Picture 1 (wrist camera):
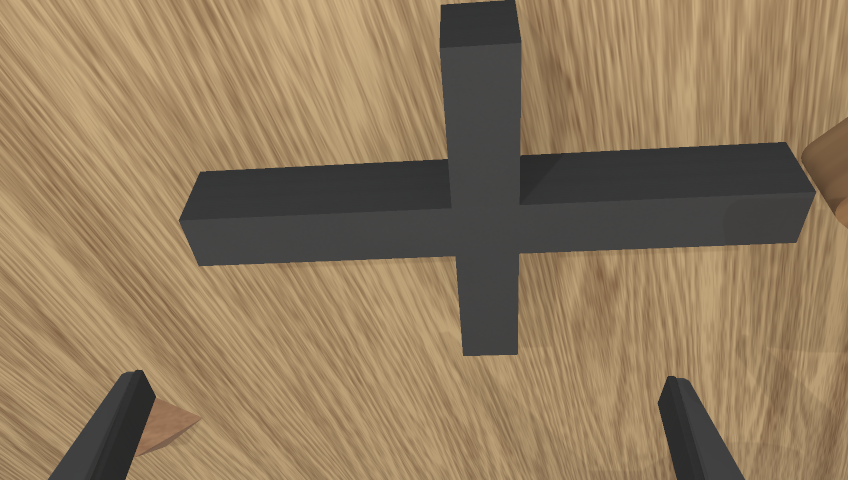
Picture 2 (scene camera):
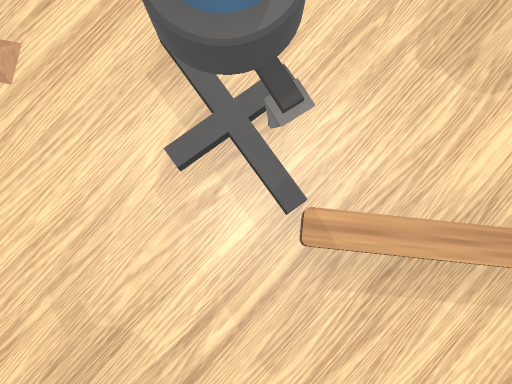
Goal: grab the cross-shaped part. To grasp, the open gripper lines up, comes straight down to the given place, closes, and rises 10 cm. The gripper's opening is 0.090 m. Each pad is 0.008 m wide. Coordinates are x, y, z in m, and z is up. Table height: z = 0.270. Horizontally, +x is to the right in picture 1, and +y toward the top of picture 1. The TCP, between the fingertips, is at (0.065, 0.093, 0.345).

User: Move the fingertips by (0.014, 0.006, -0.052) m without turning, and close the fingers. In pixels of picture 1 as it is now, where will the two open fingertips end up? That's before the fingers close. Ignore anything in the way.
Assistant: (278, 177) and (681, 177)

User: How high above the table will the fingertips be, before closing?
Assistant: 0.024 m

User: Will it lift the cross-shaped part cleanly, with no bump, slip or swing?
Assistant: No

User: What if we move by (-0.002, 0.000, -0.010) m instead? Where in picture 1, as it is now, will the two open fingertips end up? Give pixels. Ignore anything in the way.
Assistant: (155, 339) and (639, 344)

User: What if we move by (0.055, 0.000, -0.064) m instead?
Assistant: (459, 168) and (835, 168)
